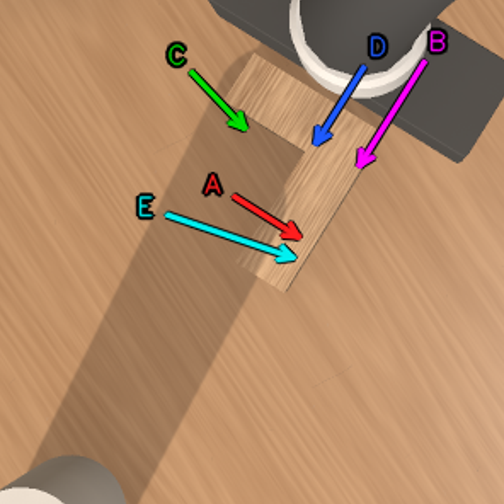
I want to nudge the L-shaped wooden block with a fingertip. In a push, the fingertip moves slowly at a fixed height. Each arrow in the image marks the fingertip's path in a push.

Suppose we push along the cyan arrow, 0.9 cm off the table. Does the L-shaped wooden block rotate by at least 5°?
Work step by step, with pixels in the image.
The push goes from [167, 214] to [293, 257].
In the image, it goes mostly right.
The center of mass is at [300, 166].
The push's line passes below the center of mass.
Pushing right, below the center of mass, turns it counterclockwise.
Answer: Yes.
